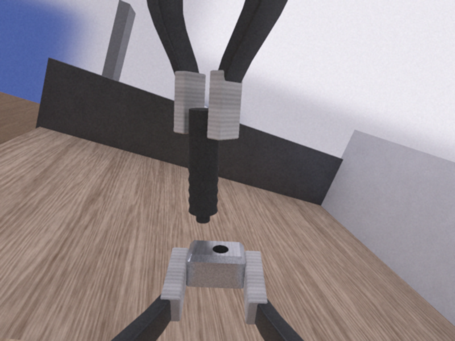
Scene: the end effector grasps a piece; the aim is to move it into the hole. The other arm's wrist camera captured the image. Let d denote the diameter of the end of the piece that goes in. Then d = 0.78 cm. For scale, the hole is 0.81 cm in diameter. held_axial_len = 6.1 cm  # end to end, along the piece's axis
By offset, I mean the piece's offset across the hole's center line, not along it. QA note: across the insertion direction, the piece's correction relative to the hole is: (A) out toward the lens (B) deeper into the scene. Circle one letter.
A
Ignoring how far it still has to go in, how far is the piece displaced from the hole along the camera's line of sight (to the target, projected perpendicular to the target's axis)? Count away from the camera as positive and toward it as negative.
+19.5 mm
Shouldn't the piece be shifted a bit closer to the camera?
Yes
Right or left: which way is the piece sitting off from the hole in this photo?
left
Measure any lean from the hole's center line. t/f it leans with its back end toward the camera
true
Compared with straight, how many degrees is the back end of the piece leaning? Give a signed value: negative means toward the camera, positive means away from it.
-3.2°
